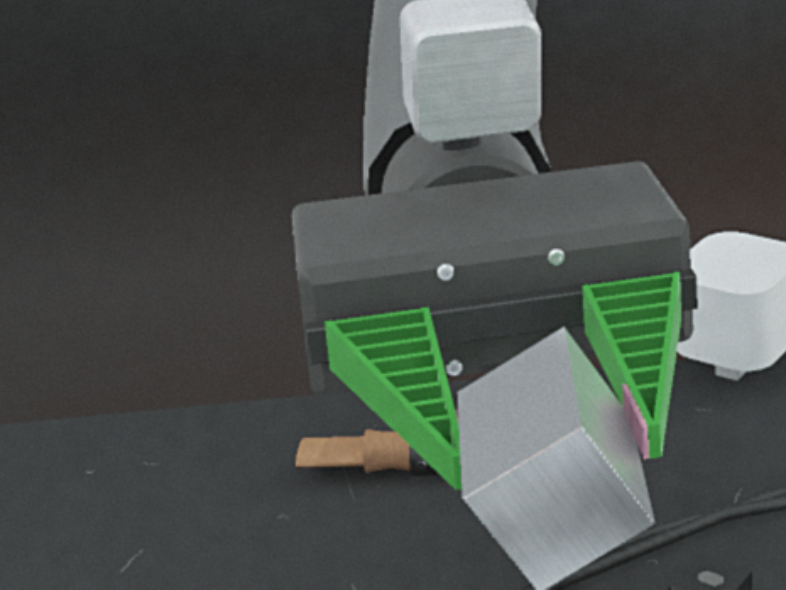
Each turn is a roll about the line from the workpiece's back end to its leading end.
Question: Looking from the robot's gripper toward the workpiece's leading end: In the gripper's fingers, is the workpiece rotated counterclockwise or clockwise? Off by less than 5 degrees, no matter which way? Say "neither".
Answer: clockwise
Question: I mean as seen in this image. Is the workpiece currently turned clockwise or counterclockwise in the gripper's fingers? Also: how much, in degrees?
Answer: counterclockwise, 29.6 degrees
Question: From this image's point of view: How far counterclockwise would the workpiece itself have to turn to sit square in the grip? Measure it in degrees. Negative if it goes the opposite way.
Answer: -29.6
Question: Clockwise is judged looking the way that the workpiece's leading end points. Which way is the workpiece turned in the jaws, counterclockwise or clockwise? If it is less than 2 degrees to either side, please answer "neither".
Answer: clockwise
